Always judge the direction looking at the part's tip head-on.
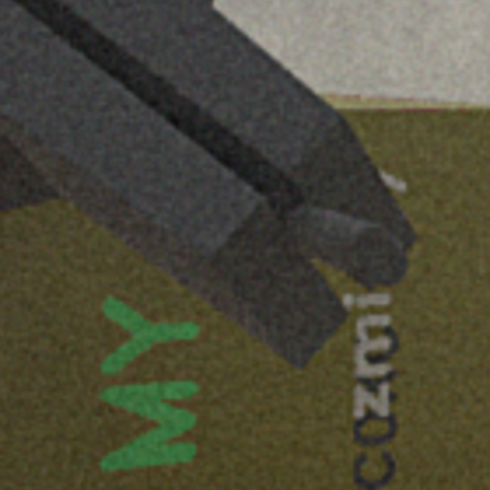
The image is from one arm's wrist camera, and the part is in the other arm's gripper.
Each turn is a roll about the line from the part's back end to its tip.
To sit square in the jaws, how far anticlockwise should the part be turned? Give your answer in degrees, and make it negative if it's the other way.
+0.2
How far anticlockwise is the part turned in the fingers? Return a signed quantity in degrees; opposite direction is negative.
-0.2
